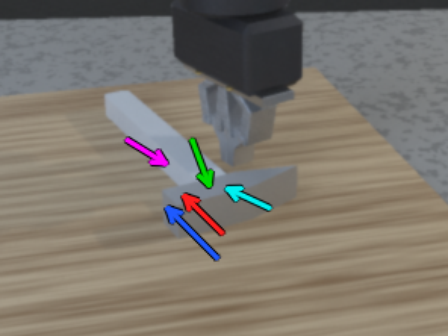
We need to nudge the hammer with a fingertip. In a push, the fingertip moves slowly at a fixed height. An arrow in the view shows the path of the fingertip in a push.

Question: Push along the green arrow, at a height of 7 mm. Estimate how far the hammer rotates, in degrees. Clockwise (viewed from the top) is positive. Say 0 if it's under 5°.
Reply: -24
